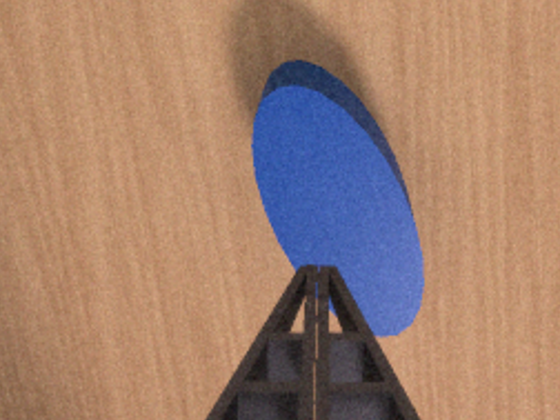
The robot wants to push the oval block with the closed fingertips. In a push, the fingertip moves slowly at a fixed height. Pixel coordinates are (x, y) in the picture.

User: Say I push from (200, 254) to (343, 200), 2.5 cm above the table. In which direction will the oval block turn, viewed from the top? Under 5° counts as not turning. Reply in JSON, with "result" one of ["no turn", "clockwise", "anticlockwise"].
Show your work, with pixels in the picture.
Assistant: In the picture, it goes mostly right.
The center of mass is at (339, 197). Projected to the push's height, it's at (340, 201).
The push's line passes through the center of mass.
Pushing right, through the center of mass, slides it with almost no turn.
Answer: {"result": "no turn"}
